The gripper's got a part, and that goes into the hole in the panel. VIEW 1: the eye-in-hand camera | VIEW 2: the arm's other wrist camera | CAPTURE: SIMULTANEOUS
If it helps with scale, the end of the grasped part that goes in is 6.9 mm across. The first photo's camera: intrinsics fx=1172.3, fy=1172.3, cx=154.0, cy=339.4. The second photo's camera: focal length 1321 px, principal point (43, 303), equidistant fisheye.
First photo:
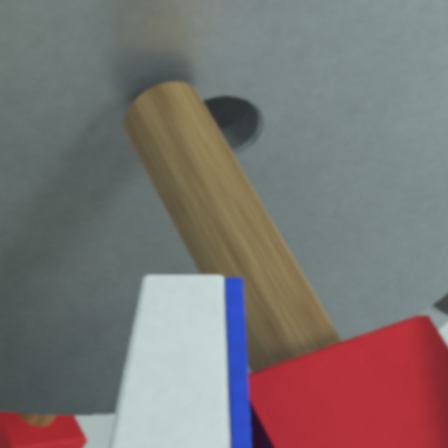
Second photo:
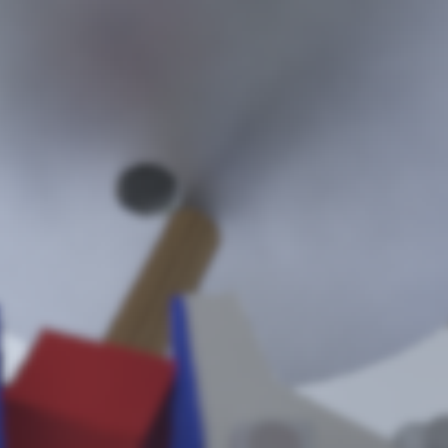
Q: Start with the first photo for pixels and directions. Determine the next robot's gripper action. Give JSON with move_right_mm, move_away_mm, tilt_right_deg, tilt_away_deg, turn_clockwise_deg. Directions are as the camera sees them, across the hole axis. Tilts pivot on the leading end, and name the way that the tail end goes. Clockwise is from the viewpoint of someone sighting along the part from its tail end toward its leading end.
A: {"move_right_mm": 4.7, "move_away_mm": 5.3, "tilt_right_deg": -16, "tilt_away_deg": -3, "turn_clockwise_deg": 0}
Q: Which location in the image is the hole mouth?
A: (219, 128)
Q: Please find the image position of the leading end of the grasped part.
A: (161, 113)
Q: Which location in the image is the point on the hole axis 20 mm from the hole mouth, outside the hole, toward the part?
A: (253, 315)
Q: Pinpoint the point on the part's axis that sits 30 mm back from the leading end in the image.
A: (323, 404)
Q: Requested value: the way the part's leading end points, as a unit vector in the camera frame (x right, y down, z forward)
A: [-0.38, -0.78, 0.49]
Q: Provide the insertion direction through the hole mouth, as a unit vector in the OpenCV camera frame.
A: [-0.10, -0.83, 0.54]
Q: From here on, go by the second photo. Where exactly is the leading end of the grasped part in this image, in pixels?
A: (193, 234)
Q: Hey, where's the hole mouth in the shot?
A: (148, 190)
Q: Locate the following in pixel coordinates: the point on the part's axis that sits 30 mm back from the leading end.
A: (107, 399)
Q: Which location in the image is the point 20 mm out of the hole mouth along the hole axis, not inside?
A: (142, 300)
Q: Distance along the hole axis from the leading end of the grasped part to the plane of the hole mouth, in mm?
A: 2.0 mm
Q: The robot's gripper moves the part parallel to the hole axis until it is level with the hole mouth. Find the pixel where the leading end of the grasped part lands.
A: (193, 224)
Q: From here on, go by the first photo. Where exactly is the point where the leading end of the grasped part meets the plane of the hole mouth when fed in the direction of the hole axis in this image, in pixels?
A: (158, 96)
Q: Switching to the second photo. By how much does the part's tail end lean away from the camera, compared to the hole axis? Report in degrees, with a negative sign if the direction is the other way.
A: -1
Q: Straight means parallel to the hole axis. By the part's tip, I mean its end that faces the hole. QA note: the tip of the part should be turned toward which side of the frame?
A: Left
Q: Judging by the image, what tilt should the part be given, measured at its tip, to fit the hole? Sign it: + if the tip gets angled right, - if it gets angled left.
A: -16°
